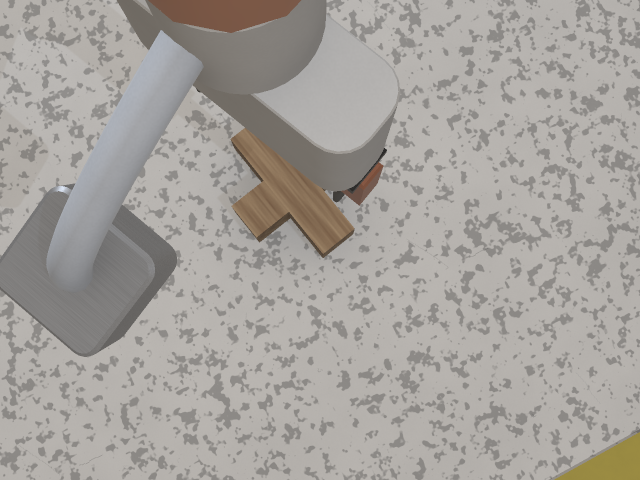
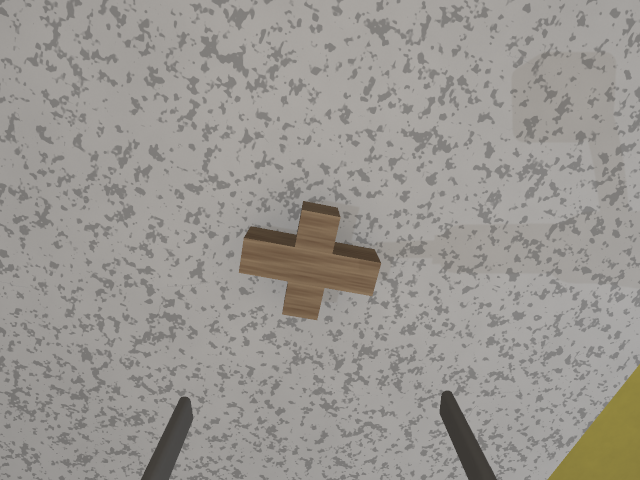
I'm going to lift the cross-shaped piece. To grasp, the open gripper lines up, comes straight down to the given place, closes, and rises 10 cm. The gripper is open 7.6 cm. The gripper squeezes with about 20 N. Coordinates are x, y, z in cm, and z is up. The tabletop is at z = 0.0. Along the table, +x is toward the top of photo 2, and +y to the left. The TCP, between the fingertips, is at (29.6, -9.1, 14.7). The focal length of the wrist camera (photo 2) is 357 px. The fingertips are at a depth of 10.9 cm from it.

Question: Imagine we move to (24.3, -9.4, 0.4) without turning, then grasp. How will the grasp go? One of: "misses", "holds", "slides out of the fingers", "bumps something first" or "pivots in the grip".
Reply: misses

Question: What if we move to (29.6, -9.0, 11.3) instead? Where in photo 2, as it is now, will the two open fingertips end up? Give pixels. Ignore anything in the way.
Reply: (217, 343) and (409, 339)

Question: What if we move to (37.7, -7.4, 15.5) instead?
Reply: (56, 130) and (413, 127)
